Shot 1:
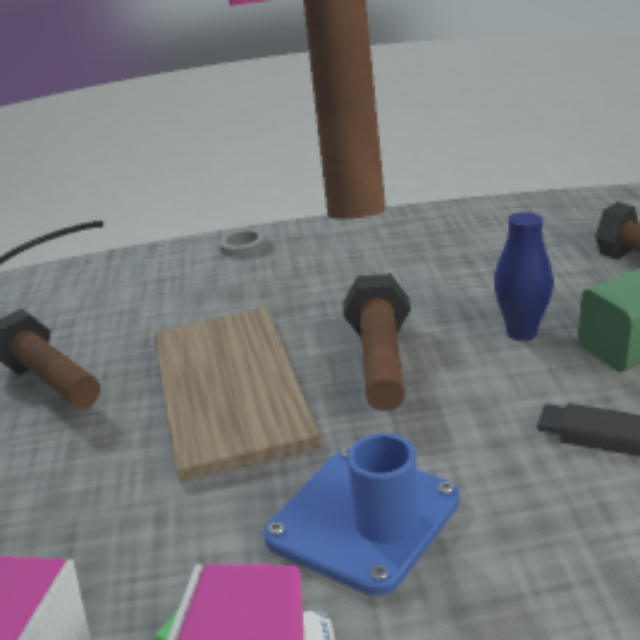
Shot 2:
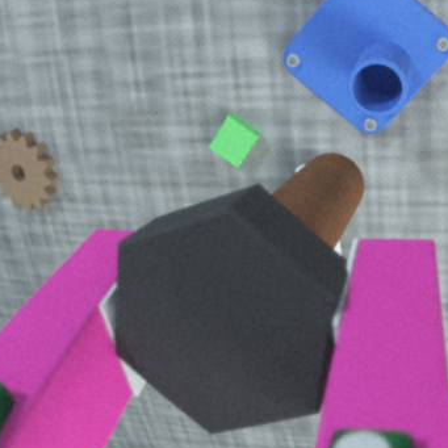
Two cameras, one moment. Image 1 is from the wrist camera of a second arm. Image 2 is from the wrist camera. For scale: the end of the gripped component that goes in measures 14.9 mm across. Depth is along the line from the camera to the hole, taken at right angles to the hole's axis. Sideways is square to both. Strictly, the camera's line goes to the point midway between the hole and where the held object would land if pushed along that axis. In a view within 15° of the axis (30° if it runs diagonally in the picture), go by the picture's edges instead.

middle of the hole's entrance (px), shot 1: x=381, y=454
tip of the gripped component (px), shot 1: x=356, y=212
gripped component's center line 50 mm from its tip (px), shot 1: x=336, y=15
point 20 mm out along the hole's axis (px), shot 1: x=377, y=402
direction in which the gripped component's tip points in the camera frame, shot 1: [0.09, 0.88, 0.46]
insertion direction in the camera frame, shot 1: [0.05, 0.78, 0.63]
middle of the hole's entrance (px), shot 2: x=377, y=88
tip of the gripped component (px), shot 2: x=332, y=185
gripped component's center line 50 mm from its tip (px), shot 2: x=271, y=260
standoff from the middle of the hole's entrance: 80.1 mm
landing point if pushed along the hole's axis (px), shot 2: x=372, y=88
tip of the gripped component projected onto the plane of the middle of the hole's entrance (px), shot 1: x=376, y=455
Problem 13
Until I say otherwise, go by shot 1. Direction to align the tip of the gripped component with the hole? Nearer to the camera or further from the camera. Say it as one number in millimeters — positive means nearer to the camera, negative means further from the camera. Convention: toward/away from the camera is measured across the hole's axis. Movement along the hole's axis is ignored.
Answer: -0.2
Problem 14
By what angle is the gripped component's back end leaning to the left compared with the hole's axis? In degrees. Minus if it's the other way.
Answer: 1
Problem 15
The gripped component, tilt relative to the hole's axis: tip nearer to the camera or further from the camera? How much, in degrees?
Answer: nearer, 11°
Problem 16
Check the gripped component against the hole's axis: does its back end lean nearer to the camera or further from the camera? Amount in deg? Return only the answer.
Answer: further, 11°
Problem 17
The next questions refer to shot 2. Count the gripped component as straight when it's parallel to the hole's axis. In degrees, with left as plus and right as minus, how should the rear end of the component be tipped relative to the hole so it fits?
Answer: -5°
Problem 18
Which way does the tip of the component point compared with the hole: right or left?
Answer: Right
